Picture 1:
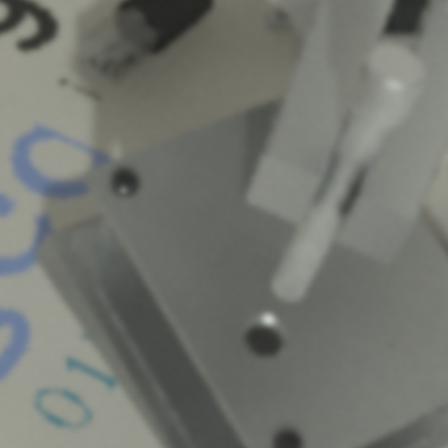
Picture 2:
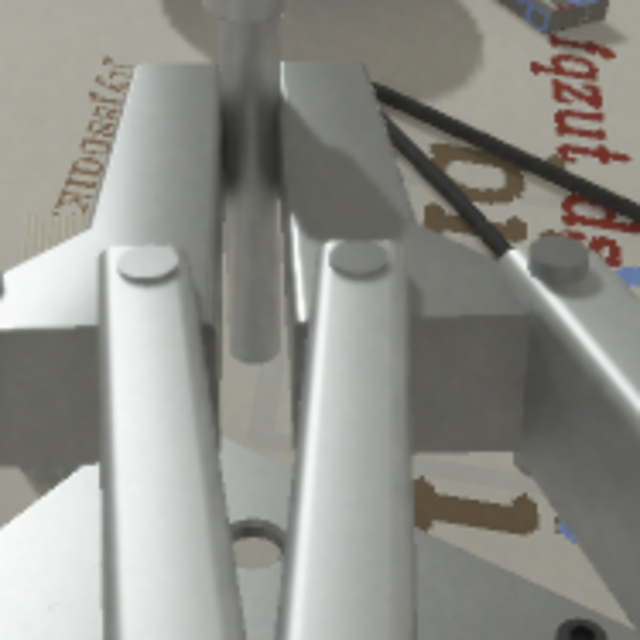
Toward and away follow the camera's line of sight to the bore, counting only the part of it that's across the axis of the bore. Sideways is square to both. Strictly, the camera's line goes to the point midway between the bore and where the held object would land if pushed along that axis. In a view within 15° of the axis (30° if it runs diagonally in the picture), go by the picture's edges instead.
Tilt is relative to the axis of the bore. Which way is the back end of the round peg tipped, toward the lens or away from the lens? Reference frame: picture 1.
Away from the lens

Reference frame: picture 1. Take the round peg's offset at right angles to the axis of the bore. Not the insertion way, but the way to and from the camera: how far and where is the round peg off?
4.1 mm too close to the camera

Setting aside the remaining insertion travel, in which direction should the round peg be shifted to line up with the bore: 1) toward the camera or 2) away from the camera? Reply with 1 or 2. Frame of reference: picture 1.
2
